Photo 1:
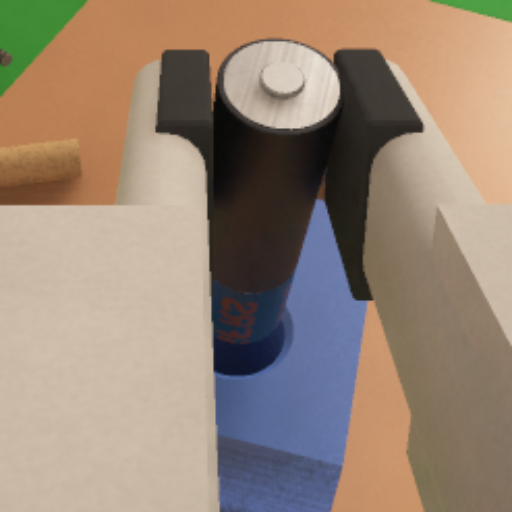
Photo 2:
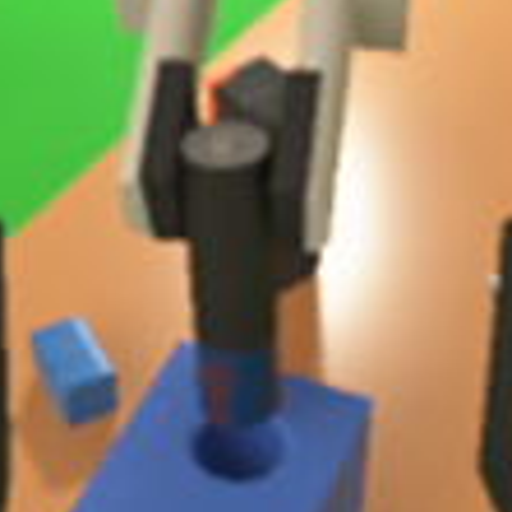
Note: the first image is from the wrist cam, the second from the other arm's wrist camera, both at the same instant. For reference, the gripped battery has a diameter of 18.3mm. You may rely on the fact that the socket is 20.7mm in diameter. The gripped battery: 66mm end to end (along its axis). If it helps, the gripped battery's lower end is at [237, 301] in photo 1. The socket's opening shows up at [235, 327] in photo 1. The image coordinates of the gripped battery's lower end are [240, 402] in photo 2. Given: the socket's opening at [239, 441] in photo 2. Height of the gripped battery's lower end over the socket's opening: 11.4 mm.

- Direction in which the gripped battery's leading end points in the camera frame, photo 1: [-0.05, 0.62, 0.78]

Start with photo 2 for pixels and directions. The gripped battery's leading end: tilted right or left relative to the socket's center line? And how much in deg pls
Right, 2°

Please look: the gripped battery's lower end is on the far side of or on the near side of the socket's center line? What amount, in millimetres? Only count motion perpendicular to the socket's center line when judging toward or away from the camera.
Far side, 1 mm

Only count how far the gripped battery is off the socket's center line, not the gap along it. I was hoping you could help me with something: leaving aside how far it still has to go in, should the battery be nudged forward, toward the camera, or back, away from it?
forward
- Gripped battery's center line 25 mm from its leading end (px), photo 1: [251, 234]
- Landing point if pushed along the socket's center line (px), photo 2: [240, 436]
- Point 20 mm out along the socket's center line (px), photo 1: [239, 269]
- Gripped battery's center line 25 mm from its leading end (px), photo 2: [234, 310]

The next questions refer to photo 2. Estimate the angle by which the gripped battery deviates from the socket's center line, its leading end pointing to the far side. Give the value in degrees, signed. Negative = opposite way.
-7
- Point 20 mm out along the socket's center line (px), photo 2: [238, 379]
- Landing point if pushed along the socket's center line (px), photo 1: [235, 332]
